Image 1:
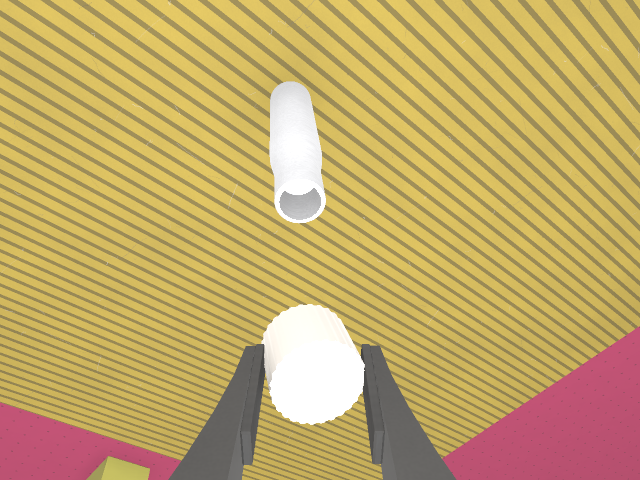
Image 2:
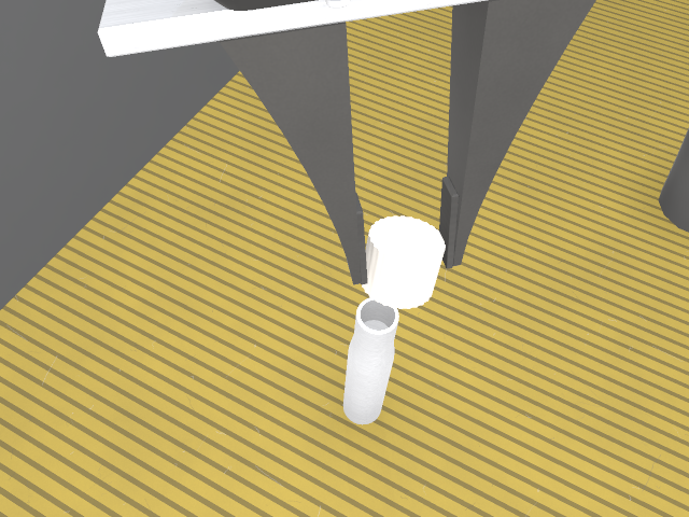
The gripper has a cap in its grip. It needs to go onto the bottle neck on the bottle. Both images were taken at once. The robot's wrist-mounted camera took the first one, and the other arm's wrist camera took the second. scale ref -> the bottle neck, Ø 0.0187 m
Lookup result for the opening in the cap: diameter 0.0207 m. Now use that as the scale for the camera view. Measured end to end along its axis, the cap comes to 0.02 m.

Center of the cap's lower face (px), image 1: (304, 342)
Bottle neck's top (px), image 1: (300, 202)
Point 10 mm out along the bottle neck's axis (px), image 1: (301, 216)
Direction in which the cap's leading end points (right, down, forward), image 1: [-0.23, -0.31, 0.92]
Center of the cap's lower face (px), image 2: (396, 283)
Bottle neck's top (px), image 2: (377, 314)
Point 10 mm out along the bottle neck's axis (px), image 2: (379, 303)
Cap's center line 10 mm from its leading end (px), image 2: (401, 261)
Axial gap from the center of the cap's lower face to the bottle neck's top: 52 mm
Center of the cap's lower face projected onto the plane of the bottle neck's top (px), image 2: (382, 350)
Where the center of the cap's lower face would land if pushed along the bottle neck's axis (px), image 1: (296, 240)
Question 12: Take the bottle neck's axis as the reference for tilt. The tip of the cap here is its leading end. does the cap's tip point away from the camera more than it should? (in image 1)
yes
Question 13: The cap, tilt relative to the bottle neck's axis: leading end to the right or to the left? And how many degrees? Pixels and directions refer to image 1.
8.8° left
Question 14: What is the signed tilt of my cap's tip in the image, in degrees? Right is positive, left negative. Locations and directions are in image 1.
-8.8°
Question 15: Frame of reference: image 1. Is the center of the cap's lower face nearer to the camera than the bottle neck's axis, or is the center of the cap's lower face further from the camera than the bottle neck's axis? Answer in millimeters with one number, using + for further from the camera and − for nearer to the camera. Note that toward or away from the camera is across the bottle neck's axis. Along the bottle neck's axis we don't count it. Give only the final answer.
17
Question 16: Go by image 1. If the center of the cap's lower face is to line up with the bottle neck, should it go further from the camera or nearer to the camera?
Nearer
